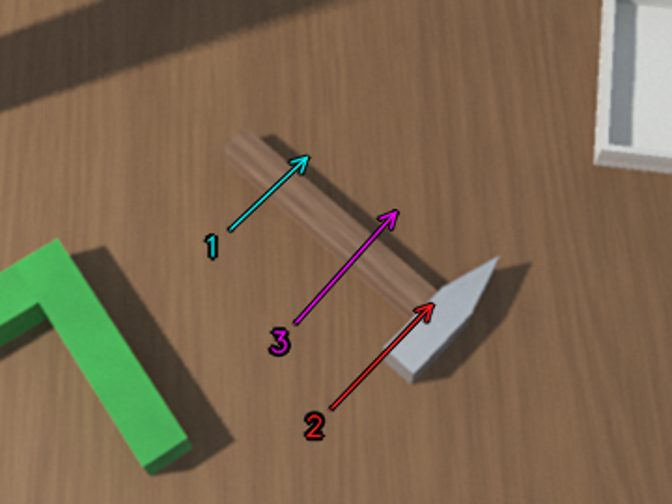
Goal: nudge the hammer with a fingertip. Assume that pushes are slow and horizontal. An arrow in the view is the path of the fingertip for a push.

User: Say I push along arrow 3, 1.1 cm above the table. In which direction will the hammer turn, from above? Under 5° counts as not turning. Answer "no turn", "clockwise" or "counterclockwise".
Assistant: clockwise
